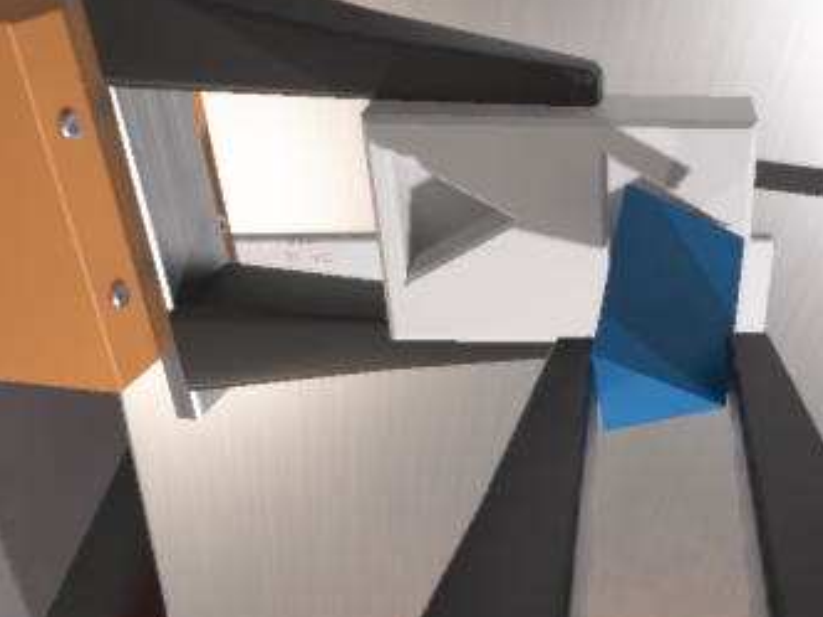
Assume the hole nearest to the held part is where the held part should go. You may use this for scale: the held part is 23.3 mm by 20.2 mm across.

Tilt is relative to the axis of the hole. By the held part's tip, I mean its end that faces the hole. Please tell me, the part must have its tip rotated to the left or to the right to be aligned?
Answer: To the left.
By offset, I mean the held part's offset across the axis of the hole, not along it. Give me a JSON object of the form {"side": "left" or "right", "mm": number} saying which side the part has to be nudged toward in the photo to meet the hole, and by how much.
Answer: {"side": "left", "mm": 4}
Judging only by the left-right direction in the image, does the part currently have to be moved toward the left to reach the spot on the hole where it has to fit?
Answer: Yes
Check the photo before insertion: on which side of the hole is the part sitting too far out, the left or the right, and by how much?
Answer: The right, 4 mm
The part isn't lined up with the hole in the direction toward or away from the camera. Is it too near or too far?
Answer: Too near
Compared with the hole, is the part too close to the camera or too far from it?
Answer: Too close
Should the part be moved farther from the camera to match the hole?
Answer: Yes
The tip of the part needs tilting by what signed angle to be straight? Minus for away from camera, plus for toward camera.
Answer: -27°
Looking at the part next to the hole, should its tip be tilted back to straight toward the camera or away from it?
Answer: Its tip should be tilted back away from the camera.
